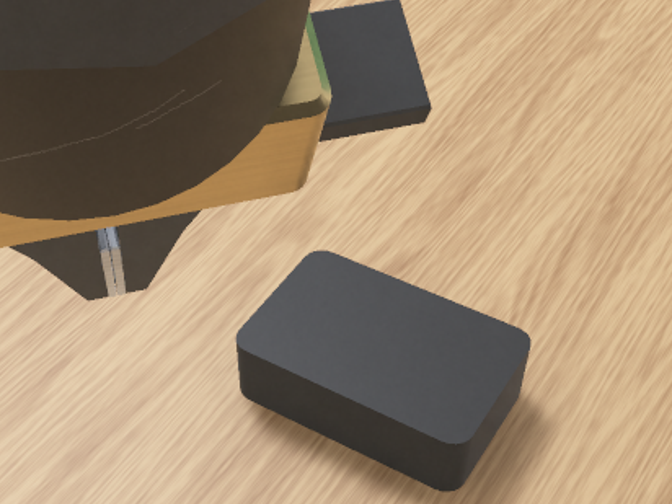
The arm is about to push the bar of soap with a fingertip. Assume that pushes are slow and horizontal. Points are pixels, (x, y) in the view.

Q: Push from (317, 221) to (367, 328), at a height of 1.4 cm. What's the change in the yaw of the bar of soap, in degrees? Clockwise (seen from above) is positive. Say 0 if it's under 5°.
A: -11
